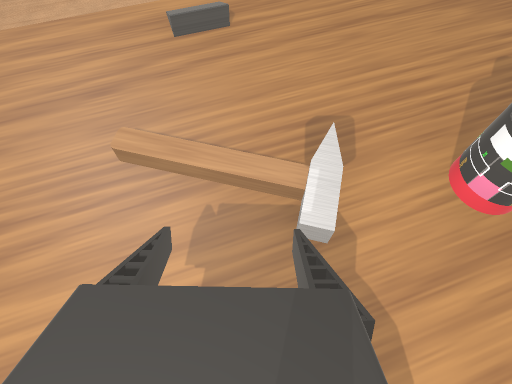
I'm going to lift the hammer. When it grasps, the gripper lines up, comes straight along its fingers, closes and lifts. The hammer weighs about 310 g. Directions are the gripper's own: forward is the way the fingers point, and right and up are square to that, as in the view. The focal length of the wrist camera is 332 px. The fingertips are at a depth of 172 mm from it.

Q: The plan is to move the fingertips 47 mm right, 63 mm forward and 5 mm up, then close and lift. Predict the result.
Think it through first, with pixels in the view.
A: Open fingertips: (261, 187) and (352, 189)
Their height above the table: 19 mm
Way in: clear.
The fingers overlap it by 14 mm from their tips.
Width at the pads: 27 mm
Once gripped, the pads press on it head-on.
Weight: about 310 g
Center of mass: (309, 185)
The pads can hold that.
Answer: It's held firmly, and lifts cleanly.

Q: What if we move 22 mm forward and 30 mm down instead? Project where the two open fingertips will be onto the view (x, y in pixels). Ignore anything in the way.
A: (183, 263) and (286, 265)

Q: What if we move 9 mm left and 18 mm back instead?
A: (142, 257) and (277, 259)

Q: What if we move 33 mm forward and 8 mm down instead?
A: (184, 222) and (286, 224)
